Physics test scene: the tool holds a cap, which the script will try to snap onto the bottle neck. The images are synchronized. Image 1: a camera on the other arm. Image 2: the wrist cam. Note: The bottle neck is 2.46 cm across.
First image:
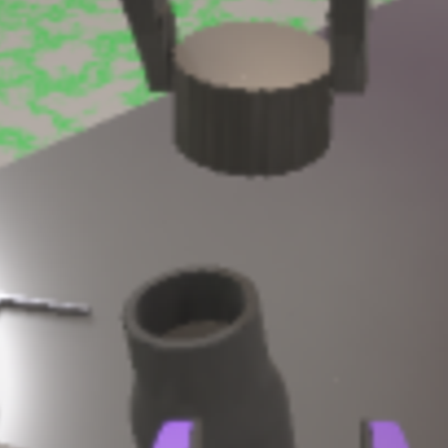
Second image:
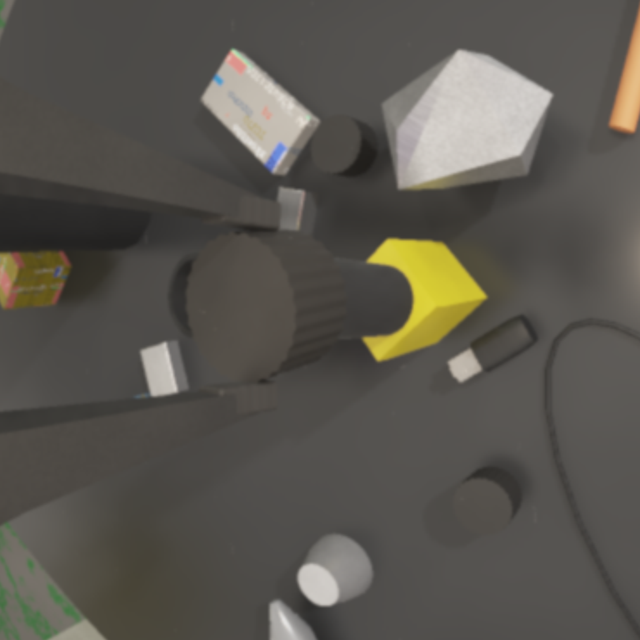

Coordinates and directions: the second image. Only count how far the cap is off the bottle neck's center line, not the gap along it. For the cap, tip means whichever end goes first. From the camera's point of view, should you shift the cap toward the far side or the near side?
The far side
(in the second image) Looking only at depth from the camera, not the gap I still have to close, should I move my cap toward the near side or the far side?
Toward the far side.
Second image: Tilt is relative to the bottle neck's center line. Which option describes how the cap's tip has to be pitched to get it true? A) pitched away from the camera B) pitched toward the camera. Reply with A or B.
B
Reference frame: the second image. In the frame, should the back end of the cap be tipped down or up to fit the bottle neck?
up
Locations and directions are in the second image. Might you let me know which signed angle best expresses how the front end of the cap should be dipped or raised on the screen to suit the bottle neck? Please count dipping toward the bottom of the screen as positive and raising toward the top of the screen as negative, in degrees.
+8°
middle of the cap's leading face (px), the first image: [251, 137]
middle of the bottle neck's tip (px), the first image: [190, 304]
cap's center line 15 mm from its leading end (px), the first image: [253, 69]
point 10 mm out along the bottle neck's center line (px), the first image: [181, 258]
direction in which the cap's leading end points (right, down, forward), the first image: [-0.04, 0.81, 0.58]
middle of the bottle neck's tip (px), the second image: [193, 294]
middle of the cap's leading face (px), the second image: [290, 298]
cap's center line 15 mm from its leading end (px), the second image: [247, 306]
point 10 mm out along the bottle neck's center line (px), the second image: [166, 294]
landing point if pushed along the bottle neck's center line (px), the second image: [312, 298]
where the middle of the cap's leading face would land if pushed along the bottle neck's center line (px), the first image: [256, 173]
